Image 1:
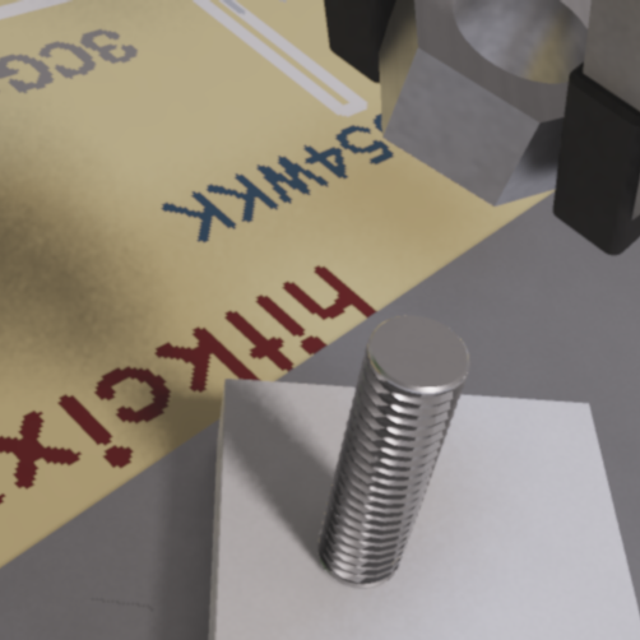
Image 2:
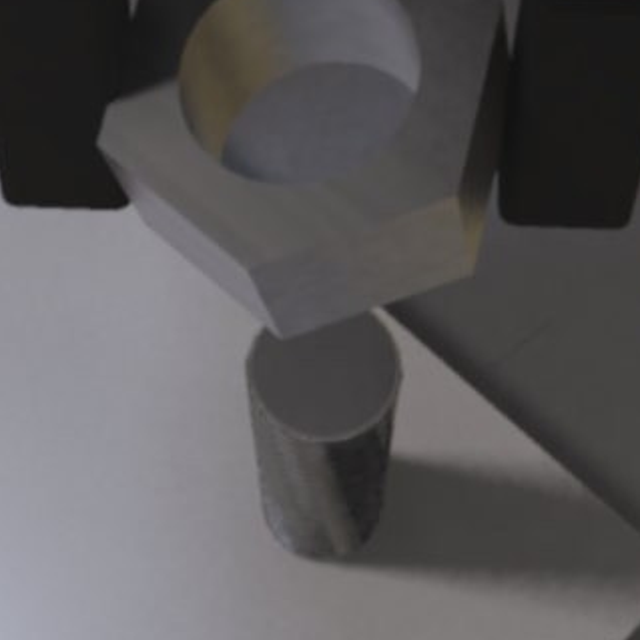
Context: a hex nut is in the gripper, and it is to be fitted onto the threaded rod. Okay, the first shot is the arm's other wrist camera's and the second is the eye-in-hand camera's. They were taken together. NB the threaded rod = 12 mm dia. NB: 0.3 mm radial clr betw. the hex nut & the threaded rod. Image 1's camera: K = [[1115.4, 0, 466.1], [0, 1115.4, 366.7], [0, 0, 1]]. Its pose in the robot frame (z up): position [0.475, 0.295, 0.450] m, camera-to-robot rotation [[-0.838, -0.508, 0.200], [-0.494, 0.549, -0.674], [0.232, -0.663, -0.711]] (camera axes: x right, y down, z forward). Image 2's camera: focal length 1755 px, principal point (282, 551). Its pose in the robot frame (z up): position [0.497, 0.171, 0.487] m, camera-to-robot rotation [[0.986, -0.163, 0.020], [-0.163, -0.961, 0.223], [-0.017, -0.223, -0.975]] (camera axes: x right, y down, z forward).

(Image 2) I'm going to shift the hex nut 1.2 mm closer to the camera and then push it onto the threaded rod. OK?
No. Swing the hex nut's tail end 9 degrees right, pivoting on its leading end. Then make that move, and push it straight on.
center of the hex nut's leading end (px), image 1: (482, 117)
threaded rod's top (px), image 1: (419, 350)
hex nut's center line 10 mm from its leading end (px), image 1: (524, 30)
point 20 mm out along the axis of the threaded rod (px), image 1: (461, 213)
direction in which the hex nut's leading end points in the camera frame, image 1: [-0.34, 0.55, 0.77]
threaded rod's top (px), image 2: (324, 365)
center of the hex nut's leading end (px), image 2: (328, 161)
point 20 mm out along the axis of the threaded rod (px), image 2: (326, 262)
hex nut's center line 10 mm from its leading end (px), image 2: (298, 73)
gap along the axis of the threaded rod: 32.0 mm
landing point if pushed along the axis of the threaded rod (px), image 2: (324, 349)
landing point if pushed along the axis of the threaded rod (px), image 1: (412, 355)
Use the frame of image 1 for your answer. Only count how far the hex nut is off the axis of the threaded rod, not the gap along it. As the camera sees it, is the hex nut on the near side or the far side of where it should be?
the near side
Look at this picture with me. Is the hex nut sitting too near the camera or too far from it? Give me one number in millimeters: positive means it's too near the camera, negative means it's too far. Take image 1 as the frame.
+1.0 mm
